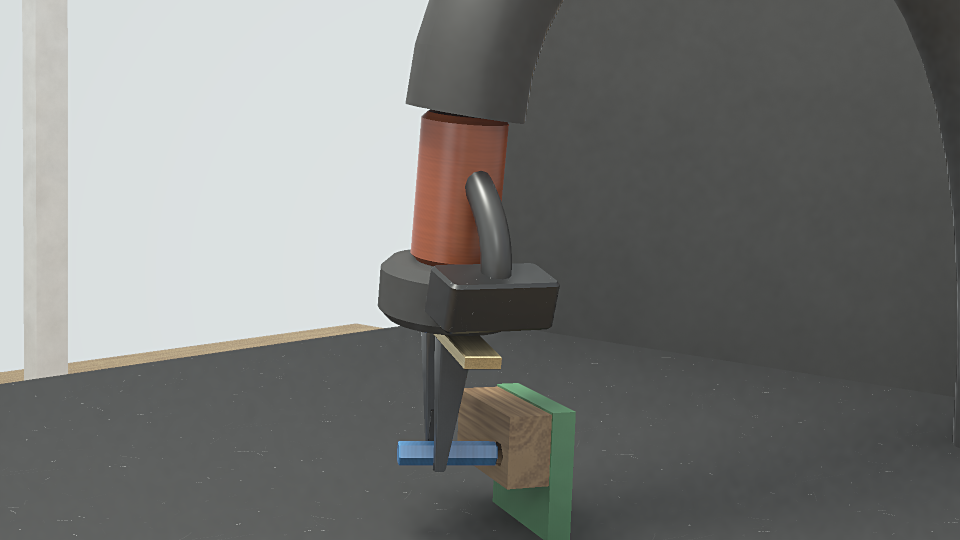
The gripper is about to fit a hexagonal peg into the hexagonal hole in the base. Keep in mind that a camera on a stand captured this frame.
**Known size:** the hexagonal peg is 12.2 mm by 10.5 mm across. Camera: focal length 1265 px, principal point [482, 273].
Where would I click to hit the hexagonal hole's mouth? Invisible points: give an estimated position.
[497, 453]
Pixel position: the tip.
[495, 453]
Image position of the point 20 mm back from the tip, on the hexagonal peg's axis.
[456, 453]
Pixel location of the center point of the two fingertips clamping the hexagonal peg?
[435, 465]
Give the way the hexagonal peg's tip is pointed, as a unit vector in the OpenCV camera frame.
[0.99, 0.03, 0.16]
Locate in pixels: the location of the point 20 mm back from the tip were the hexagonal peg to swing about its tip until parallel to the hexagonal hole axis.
[458, 456]
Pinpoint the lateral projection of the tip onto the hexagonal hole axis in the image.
[495, 454]
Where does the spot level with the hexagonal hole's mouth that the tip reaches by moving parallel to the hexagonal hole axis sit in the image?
[498, 453]
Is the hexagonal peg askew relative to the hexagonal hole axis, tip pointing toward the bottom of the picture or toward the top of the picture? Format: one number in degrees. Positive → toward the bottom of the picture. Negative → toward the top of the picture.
+4
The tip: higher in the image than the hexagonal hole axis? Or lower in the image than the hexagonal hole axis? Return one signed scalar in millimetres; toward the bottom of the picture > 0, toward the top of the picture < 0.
-0.3
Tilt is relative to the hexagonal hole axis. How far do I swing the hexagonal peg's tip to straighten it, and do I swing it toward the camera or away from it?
12°, away from the camera
